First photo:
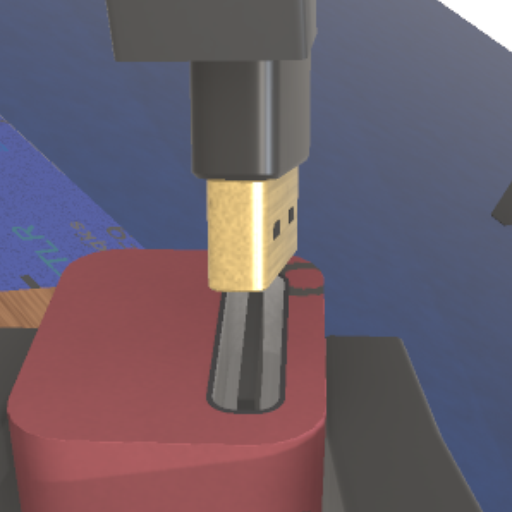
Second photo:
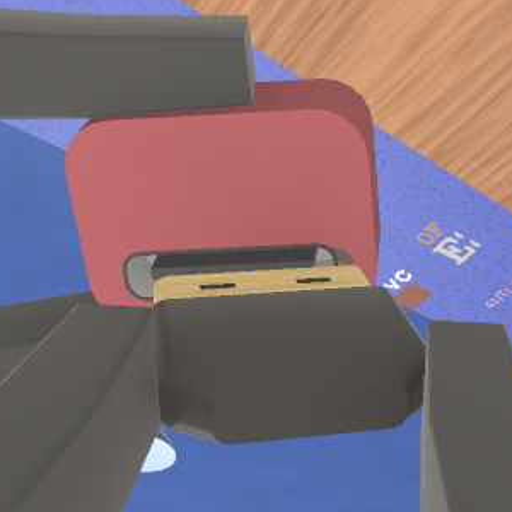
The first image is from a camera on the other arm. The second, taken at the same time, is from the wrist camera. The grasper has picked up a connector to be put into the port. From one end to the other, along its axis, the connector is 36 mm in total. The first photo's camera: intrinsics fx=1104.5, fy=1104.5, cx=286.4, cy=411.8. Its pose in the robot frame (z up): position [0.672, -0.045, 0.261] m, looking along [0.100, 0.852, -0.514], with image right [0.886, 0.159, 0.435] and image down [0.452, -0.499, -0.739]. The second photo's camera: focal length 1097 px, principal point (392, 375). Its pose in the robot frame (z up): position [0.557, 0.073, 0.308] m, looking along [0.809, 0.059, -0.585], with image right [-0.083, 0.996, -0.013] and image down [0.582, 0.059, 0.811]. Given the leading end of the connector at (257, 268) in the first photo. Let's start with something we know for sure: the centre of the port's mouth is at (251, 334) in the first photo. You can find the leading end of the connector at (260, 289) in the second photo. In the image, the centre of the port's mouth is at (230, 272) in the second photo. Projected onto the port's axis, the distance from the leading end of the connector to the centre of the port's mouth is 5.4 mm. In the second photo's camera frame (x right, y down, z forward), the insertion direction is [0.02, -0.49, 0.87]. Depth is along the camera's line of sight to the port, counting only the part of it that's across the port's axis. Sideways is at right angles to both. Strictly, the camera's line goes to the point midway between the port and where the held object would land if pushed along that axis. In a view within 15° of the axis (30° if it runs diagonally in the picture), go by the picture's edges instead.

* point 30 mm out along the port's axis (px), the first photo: (251, 48)
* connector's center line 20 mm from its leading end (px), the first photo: (256, 73)
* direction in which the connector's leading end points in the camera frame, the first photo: [-0.01, 0.96, 0.29]
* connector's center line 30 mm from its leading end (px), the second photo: (301, 387)
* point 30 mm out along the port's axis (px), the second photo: (192, 375)
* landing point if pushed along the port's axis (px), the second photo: (265, 273)
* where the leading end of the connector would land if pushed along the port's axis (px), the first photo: (257, 312)
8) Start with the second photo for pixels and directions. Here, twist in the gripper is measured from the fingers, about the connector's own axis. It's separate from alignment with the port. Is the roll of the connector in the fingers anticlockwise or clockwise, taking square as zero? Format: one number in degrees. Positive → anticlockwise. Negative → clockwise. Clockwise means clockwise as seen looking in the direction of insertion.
0
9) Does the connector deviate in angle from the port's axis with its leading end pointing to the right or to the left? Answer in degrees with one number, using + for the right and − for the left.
-15
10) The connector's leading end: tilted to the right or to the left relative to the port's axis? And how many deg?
left, 15°
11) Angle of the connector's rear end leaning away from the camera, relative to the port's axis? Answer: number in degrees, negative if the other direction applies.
-8
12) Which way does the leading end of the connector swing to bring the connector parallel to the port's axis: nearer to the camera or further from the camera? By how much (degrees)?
nearer, 8°
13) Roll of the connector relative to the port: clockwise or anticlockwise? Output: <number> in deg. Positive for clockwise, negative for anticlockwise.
6
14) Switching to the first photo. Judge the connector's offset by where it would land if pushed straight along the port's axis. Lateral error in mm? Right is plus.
0.6 mm
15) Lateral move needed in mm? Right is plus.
-0.6 mm
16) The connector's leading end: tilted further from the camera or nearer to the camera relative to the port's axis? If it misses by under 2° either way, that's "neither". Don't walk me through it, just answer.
nearer
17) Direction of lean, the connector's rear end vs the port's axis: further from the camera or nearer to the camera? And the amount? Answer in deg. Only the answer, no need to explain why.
further, 16°
